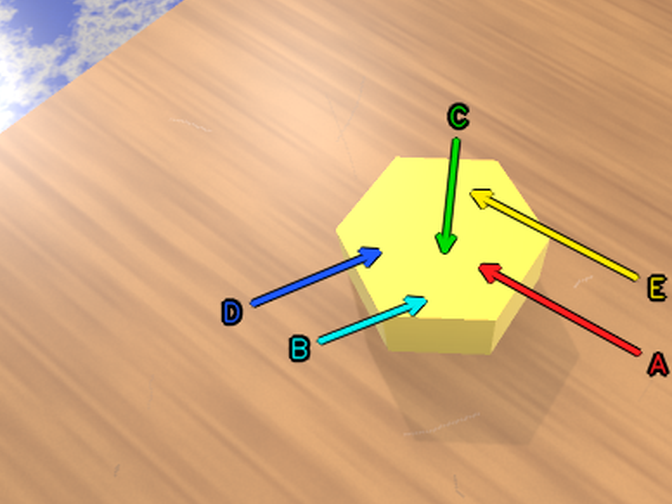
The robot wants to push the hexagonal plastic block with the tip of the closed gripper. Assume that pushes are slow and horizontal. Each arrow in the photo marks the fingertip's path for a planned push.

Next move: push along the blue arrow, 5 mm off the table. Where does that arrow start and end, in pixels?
From [253, 303] to [377, 252]

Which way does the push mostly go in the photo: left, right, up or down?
right

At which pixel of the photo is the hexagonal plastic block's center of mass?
[442, 255]

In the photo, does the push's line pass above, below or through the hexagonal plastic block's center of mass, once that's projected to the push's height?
Above it

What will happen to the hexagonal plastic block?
It slides, and turns clockwise by about 15° (seen from above).
